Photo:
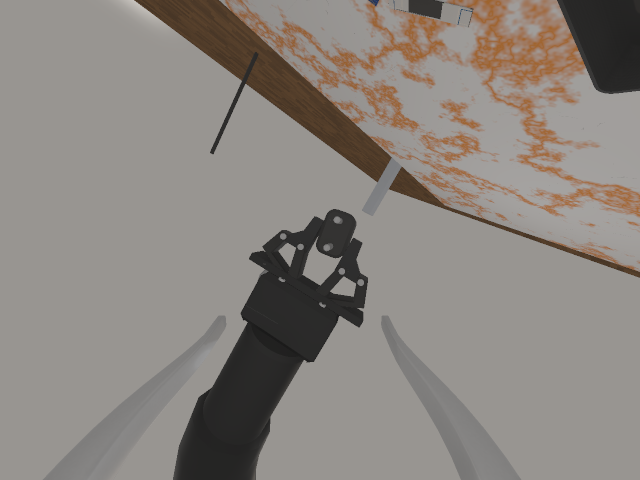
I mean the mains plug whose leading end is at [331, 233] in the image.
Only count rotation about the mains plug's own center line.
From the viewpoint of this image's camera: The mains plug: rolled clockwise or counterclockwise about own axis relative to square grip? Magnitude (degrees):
Counterclockwise, 9.3°
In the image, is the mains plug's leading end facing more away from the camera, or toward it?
Toward
